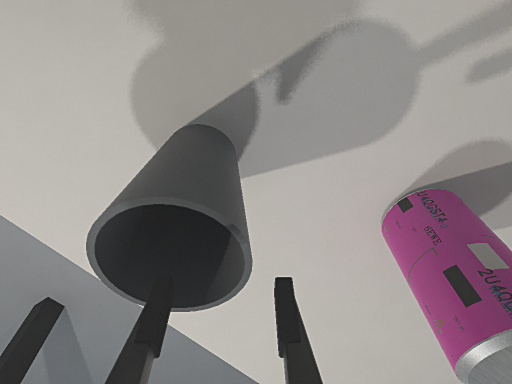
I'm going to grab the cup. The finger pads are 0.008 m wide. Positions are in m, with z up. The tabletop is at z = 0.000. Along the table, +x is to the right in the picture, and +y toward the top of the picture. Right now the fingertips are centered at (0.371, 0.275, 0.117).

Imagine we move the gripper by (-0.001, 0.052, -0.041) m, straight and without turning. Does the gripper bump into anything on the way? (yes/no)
yes

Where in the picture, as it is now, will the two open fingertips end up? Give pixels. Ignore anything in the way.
(172, 124) and (269, 125)

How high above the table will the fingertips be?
0.076 m

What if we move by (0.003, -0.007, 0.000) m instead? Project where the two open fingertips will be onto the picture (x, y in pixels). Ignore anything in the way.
(184, 296) and (281, 296)
